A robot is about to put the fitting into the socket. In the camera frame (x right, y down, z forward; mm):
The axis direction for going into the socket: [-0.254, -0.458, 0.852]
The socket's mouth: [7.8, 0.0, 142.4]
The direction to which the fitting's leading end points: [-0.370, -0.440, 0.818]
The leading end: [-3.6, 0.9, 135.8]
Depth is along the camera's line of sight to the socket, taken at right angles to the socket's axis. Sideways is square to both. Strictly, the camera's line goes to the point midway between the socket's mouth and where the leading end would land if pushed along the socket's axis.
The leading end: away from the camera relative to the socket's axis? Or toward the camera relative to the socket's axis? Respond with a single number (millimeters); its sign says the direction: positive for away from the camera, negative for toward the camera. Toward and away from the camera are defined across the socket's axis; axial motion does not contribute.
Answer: -8
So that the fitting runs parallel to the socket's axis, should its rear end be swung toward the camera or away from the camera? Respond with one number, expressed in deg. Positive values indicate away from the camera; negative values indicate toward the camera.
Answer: -3
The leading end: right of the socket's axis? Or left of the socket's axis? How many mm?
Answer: left, 10 mm
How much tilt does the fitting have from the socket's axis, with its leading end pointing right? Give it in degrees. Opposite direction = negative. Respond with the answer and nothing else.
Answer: -6
